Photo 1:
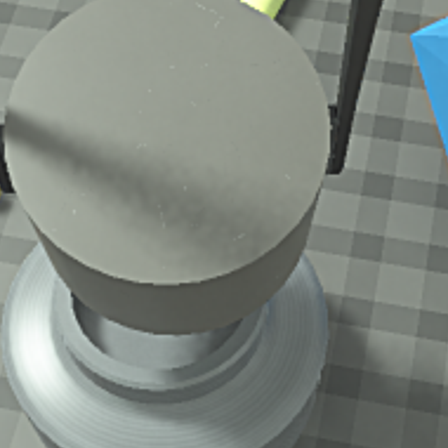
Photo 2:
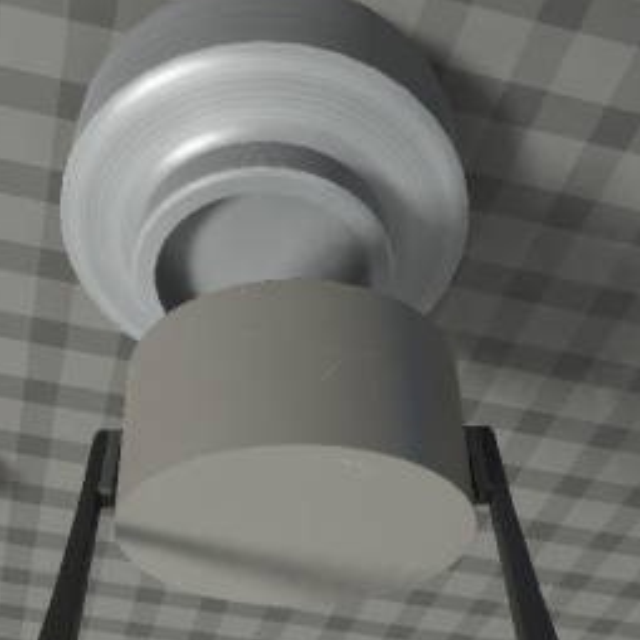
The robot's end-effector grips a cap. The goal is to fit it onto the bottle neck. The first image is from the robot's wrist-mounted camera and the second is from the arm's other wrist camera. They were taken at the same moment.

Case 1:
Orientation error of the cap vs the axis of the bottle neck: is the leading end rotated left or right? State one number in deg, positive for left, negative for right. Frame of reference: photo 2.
0
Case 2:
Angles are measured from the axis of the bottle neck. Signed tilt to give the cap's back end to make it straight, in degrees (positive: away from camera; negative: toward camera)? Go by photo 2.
-11°
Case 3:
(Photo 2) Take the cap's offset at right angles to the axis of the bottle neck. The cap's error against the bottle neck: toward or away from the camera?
Toward
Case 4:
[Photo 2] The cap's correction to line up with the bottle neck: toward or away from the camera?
Away
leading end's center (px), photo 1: (175, 204)
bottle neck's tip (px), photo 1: (160, 289)
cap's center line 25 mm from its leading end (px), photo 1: (168, 142)
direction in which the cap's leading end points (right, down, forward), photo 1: [-0.01, 0.19, 0.98]
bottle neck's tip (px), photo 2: (263, 283)
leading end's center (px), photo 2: (292, 383)
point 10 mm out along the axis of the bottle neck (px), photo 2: (262, 316)
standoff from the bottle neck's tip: 30 mm
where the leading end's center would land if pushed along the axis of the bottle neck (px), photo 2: (290, 275)
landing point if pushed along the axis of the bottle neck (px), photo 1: (182, 280)
